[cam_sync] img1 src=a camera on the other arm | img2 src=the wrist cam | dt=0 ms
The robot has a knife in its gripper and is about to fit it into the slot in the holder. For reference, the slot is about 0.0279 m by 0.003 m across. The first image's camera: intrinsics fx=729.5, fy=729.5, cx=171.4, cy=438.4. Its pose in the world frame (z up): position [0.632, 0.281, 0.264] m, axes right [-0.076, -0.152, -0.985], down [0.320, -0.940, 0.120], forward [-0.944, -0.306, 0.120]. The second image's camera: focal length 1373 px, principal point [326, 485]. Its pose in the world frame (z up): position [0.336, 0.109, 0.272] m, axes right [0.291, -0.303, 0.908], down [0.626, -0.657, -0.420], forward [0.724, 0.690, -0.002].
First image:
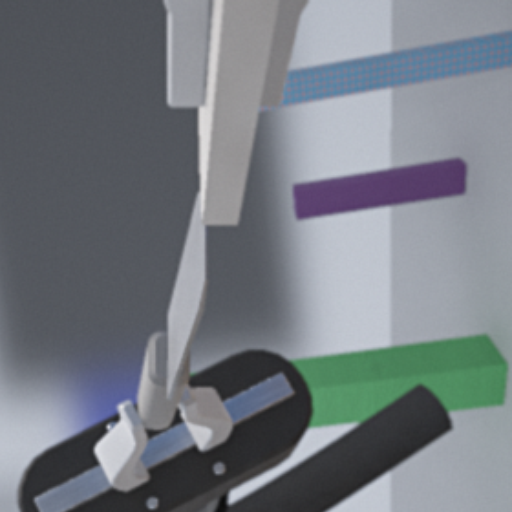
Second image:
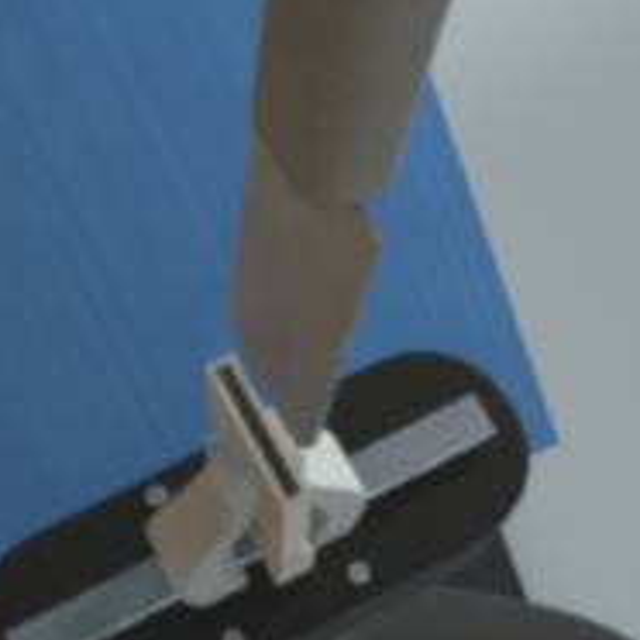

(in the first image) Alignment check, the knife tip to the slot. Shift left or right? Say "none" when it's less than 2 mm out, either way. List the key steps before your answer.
Leading end at [206, 232], slot at [217, 139]
Gap along the axis ≈ 25.1 mm
Pushed straight in, it lands at [214, 154]
Its miss has a component of 1.0 px left
Scale that way ≈ 6.19 px/mm
Offset = 1.0 / 6.19 = 0.2 mm
Answer: none

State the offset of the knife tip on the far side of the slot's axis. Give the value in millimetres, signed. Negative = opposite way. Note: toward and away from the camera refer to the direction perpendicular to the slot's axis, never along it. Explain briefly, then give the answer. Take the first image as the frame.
The first image: leading end at [206, 232], slot at [217, 139]
The second image: leading end at [268, 396], slot at [258, 430]
Let g be the gap along the axis, d the offset away from the first image's camera, and s the offset to the right in the first image
s ≈ -0.2 mm
In the first image it looks 16.8 mm out along the axis: 0.58 g - 0.81 d = 16.8
In the second image it looks 5.5 mm out along the axis: 0.3 g + 0.79 d - 0.54 s = 5.5
Solving: g = 25.2 mm, d = -2.7 mm
Answer: -2.7

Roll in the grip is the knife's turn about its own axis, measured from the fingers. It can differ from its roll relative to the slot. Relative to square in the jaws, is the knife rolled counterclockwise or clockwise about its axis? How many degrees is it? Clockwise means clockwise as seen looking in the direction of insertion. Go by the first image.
counterclockwise, 28°

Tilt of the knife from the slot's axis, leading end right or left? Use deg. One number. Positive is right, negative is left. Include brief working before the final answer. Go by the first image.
Leading end at [206, 232]
50 mm back along its center line: [178, 326]
If it were straight, that would be at [195, 328]
The difference has a component of 17.4 px left
At about 3.83 px/mm, that's 17.4 / 3.83 = 4.5 mm
Its tail end leans asin(4.5 / 50) = 5° that way, so its leading end points right
Answer: 5

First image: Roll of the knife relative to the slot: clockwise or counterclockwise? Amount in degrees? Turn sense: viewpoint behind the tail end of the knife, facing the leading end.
counterclockwise, 1°
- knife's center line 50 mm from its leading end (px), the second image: [299, 251]
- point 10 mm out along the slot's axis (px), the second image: [257, 412]
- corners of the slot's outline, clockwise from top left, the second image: [214, 368], [229, 361], [302, 492], [287, 500]
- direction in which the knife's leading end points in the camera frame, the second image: [-0.12, 0.31, 0.94]
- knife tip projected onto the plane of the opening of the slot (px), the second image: [267, 441]

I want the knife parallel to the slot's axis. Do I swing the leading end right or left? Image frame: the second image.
right

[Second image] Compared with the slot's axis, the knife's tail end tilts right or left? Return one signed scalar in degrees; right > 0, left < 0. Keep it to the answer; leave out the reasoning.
4

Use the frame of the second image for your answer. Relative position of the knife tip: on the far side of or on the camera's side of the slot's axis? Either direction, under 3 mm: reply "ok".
ok
